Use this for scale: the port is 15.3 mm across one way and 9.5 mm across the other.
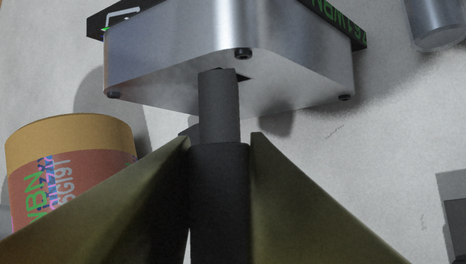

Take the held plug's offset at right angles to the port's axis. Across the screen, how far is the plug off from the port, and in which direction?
1.3 mm to the left

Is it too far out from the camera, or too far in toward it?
Too far in toward the camera, 18.1 mm.

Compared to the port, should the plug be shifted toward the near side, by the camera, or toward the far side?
Toward the far side, 18.1 mm.
